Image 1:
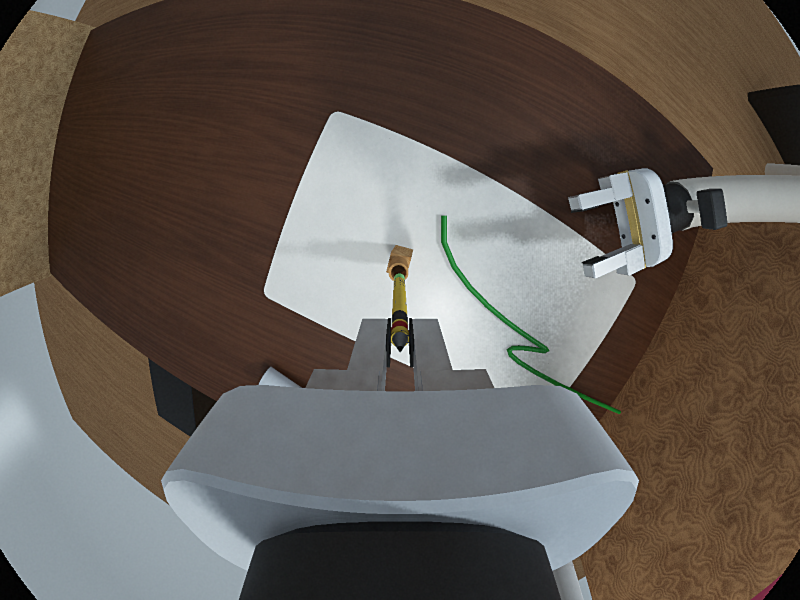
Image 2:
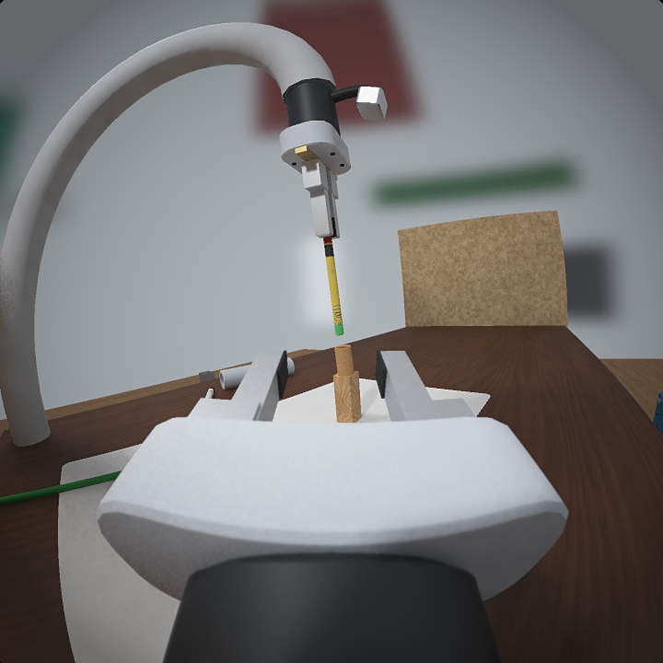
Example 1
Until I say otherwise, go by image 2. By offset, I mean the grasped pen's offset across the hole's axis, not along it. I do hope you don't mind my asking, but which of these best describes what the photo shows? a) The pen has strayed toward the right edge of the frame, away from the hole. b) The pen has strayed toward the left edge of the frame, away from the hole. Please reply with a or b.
b
